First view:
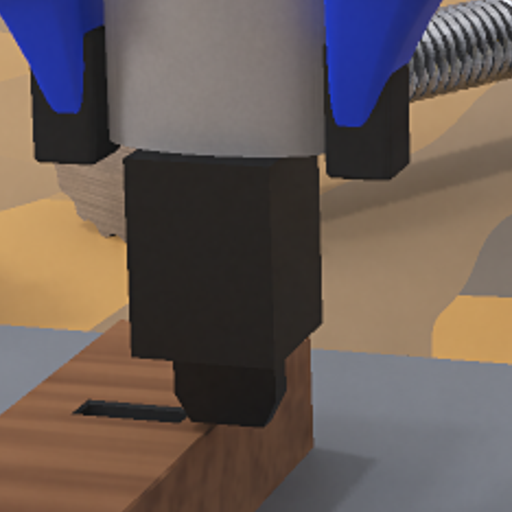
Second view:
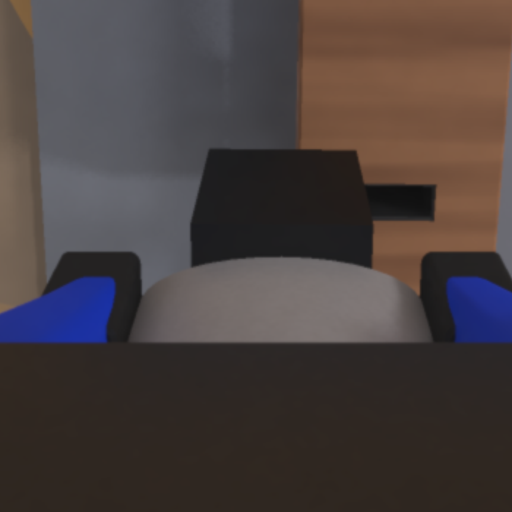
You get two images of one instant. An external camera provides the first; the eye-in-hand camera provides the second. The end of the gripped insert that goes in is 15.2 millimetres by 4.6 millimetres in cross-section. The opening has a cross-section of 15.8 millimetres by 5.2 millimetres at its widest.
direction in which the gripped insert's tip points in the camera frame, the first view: [0.02, 0.98, 0.22]
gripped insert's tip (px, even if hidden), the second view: (282, 189)
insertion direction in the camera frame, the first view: [0.02, 0.97, 0.22]
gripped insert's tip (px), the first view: (231, 421)
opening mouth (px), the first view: (133, 411)
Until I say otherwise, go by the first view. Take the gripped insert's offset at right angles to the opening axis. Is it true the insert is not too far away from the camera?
Yes
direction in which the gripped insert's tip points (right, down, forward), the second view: [0.00, -0.28, 0.96]
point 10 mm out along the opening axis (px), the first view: (130, 345)
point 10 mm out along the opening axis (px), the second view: (389, 225)
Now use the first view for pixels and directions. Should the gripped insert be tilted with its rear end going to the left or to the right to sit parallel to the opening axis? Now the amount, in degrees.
0°
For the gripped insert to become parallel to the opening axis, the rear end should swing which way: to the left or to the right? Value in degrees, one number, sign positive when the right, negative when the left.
0
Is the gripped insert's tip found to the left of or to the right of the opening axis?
right
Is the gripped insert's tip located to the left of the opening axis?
no
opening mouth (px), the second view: (382, 202)
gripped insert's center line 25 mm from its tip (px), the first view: (225, 251)
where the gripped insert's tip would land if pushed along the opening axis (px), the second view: (282, 187)
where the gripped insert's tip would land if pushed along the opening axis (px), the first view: (231, 425)
